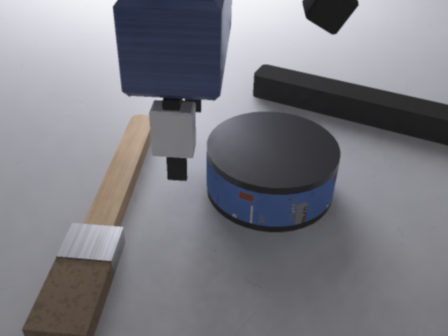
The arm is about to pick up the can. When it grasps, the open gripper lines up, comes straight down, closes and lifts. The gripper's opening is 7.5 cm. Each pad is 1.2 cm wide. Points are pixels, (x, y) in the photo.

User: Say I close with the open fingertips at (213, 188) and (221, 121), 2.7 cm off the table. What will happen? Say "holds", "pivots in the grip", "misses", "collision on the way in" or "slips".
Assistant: slips
